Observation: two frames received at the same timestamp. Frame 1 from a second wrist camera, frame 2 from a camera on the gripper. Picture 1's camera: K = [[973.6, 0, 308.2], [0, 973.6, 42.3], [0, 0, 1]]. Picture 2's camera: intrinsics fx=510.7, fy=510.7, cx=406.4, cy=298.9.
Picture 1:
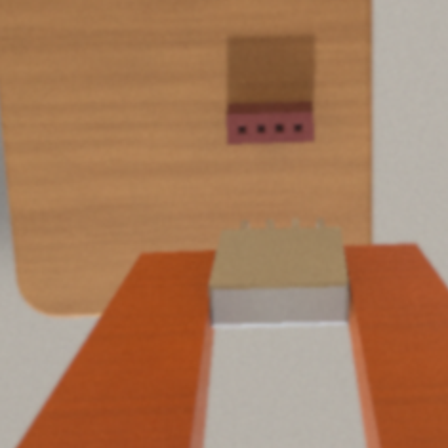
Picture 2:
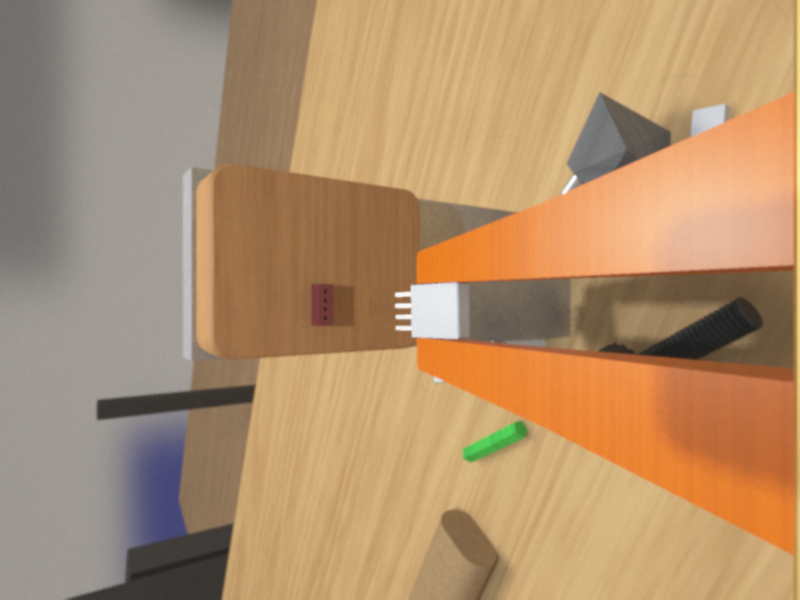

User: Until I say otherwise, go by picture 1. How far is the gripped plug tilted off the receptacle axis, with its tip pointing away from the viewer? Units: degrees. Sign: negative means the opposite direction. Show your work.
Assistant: If it were straight, the gripped plug would be seen about 24° from end-on
It's seen about 18° from end-on
Its back end leans 24 - 18 = 6° toward the viewer, so its tip points away from the viewer
Answer: 6
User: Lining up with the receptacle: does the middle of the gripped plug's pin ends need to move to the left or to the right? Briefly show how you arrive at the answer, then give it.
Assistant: Tip at [282, 222], receptacle at [270, 128]
Gap along the axis ≈ 34.2 mm
Pushed straight in, it lands at [278, 117]
Its miss has a component of 8.8 px to the right
Scale that way ≈ 7.38 px/mm
Offset = 8.8 / 7.38 = 1.2 mm
Answer: Left
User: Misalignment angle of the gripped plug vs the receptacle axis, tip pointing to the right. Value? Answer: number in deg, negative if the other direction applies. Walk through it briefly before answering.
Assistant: Tip at [282, 222]
20 mm back along its center line: [279, 301]
If it were straight, that would be at [286, 325]
The difference has a component of 6.8 px to the left
At about 12.32 px/mm, that's 6.8 / 12.32 = 0.6 mm
Its back end leans asin(0.6 / 20) = 2° that way, so its tip points to the right
Answer: 2
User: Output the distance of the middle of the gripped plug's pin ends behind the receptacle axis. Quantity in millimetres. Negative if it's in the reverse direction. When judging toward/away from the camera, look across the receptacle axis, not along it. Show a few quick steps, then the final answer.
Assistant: Picture 1: tip at [282, 222], receptacle at [270, 128]
Picture 2: tip at [397, 311], receptacle at [326, 304]
Let g be the gap along the axis, d the offset away from picture 1's camera, and s the offset to the right in picture 1
s ≈ 1.2 mm
In picture 1 it looks 9.5 mm out along the axis: 0.32 g + 0.95 d - 0.01 s = 9.5
In picture 2 it looks 16.2 mm out along the axis: 0.43 g - 0.9 d + 0.02 s = 16.2
Solving: g = 34.4 mm, d = -1.6 mm
Answer: -1.6
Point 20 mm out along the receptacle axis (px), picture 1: [270, 184]
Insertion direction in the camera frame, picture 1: [-0.04, -0.24, 0.97]
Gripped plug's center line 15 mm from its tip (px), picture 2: [442, 310]
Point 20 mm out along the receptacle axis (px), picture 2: [360, 305]
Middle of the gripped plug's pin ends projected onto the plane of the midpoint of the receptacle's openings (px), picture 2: [331, 309]
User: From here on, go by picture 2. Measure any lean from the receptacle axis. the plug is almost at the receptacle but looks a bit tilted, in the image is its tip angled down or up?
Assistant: its tip is angled down.
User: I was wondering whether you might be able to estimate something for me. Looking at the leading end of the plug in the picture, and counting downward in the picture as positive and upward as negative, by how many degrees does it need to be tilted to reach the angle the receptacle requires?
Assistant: -2°
